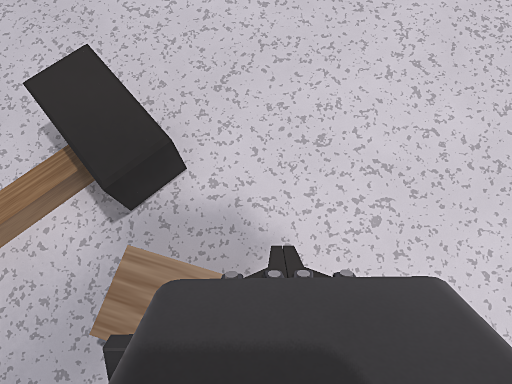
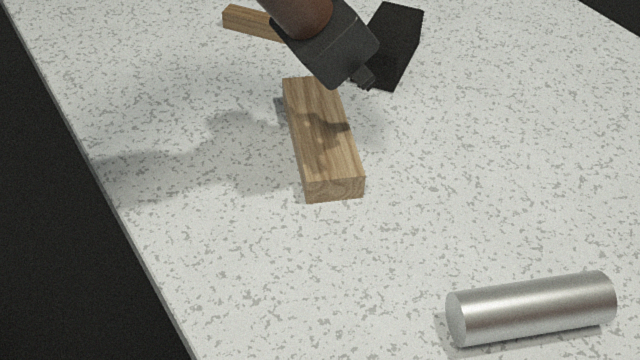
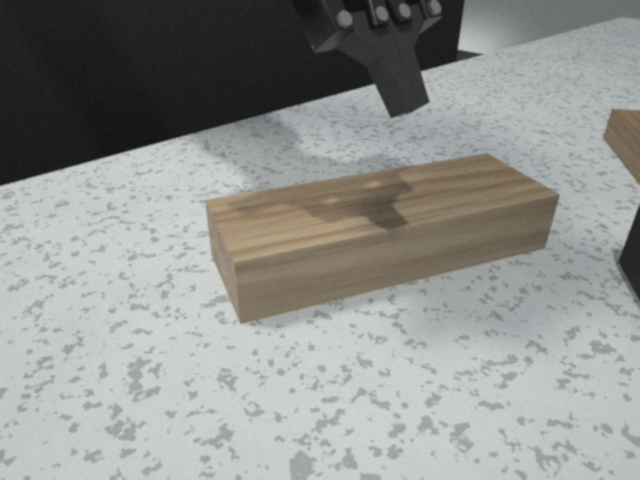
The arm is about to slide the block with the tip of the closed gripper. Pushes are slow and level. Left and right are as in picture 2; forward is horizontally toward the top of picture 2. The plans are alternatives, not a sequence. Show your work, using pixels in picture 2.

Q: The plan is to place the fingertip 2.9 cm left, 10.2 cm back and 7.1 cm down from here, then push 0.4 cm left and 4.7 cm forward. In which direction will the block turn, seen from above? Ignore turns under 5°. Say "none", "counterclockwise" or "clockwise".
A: Center of mass: (320, 134)
Path: (333, 222) to (328, 182)
Looking along the push, its line passes 0.2 cm right of the center of mass.
That leaves almost no lever to turn it.
Answer: none

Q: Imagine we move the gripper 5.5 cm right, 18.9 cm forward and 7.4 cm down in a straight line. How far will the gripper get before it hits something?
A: Path of the gripper's tip: (368, 85) to (401, 38)
Height above the table: 8.2 cm to 0.9 cm
After 10.3 cm, a finger hits the mallet at (387, 53).
Answer: About 10.3 cm
